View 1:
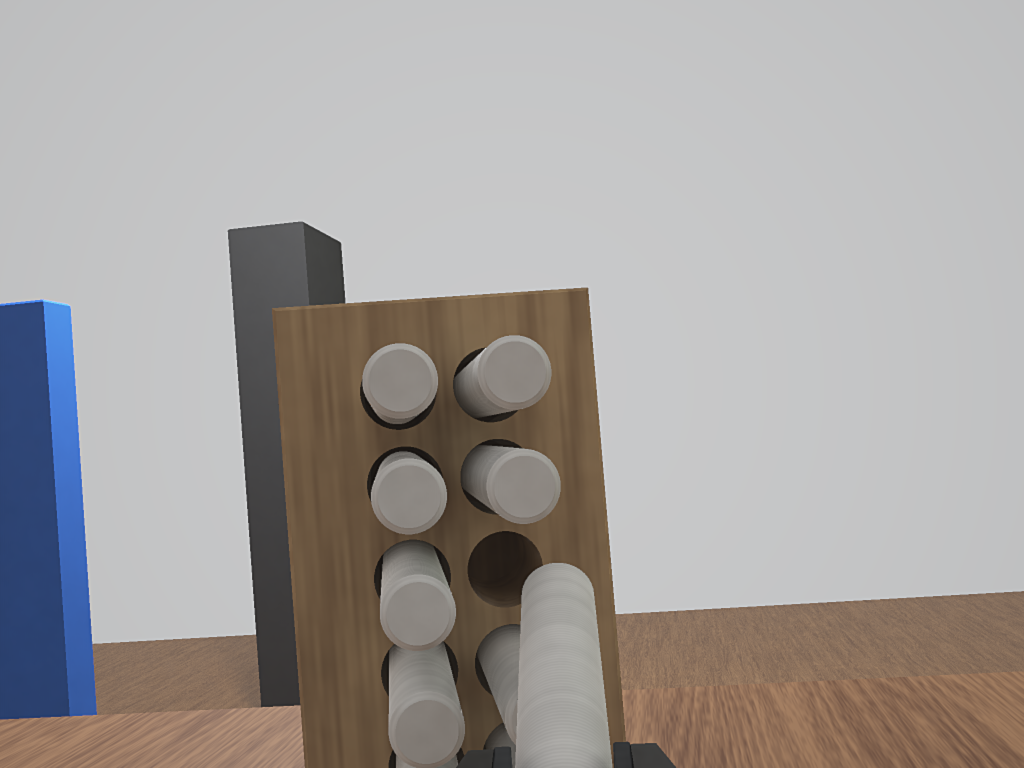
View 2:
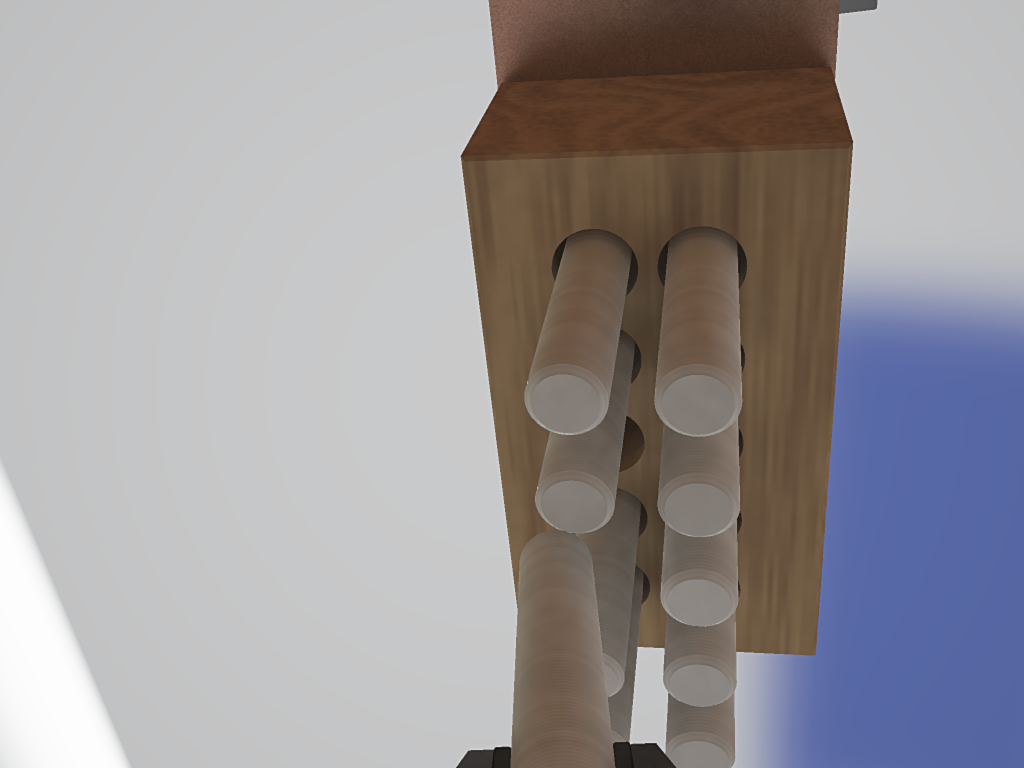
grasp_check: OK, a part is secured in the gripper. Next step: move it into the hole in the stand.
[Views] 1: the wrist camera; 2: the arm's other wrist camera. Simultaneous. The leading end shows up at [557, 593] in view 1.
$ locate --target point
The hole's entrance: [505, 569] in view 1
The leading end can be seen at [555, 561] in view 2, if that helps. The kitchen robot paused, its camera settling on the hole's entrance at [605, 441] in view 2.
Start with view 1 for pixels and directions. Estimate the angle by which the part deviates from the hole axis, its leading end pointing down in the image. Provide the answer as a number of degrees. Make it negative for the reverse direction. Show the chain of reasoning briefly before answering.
Leading end at [557, 593]
30 mm back along its center line: [561, 696]
If it were straight, that would be at [593, 627]
The difference has a component of 71.4 px down in the image
At about 7.86 px/mm, that's 71.4 / 7.86 = 9.1 mm
Its rear end leans asin(9.1 / 30) = 18° that way, so its leading end points up in the image
Final answer: -18
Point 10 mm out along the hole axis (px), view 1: [511, 576]
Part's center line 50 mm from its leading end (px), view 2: [562, 750]
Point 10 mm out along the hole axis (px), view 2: [600, 475]
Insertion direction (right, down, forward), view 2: [0.16, -0.53, 0.83]
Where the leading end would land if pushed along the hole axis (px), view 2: [578, 440]
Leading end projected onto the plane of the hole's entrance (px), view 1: [530, 568]

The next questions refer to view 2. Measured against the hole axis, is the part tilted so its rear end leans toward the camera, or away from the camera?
Toward

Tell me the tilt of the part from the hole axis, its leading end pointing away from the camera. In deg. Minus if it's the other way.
18
